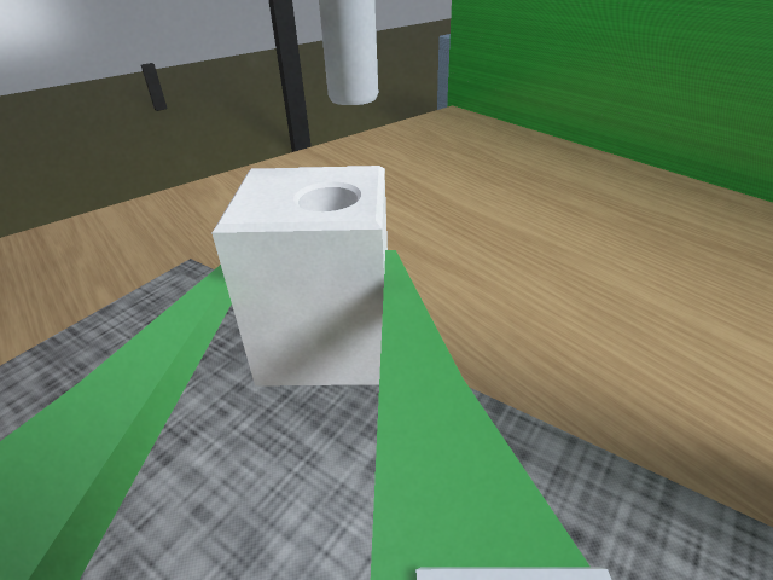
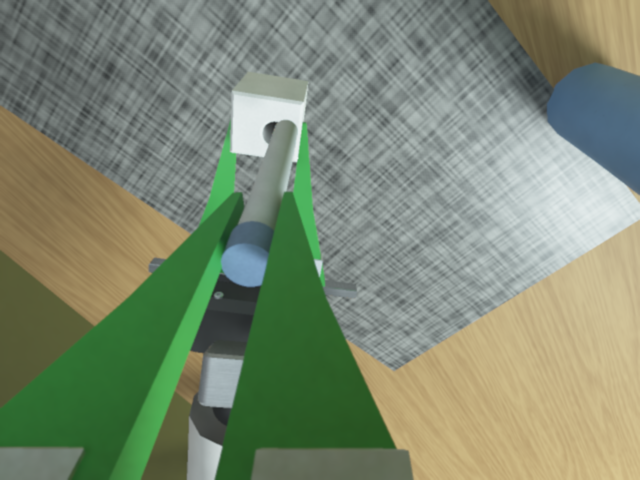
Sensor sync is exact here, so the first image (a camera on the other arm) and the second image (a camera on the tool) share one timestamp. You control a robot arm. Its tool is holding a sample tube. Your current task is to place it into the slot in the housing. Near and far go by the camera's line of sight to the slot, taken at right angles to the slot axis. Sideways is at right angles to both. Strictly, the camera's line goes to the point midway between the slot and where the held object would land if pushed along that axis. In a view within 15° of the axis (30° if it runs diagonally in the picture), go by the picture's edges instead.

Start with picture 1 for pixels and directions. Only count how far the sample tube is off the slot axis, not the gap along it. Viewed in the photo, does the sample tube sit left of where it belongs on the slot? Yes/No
No
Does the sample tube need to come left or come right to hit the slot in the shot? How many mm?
Left, 6.9 mm
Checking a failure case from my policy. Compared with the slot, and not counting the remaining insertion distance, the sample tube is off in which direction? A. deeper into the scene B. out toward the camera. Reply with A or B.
A
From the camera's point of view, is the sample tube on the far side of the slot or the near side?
The far side
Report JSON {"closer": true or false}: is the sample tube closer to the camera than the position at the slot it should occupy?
{"closer": false}
